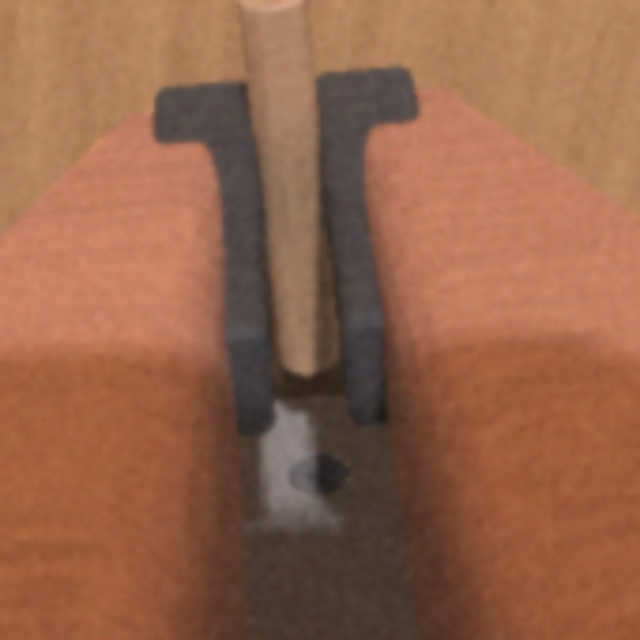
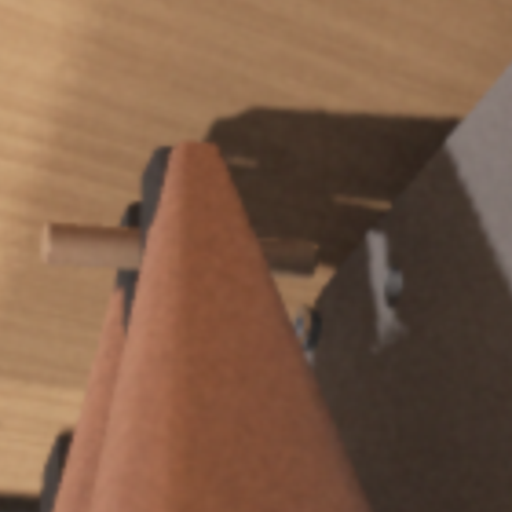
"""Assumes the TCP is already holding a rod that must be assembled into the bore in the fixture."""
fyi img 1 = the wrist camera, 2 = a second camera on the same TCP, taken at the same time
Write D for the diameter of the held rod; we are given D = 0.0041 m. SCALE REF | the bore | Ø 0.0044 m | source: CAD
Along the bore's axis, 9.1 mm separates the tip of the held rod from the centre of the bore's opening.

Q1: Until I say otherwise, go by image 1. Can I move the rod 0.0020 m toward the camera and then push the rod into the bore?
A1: No. Tilt the rod's rear end 3 degrees away from the camera, pivoting on its tip. Then make that move, and push it straight in.
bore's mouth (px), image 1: (318, 472)
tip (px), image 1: (309, 357)
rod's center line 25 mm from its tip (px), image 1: (276, 41)
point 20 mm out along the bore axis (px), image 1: (298, 243)
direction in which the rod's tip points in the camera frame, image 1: [0.08, 0.78, 0.62]
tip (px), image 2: (311, 260)
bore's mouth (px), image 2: (391, 287)
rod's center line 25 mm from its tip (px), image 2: (76, 244)
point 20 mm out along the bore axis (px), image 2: (213, 265)
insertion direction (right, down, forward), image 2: [0.95, 0.13, 0.28]
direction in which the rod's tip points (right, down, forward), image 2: [0.95, 0.07, 0.30]
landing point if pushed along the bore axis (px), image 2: (389, 270)
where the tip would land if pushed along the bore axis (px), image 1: (318, 454)
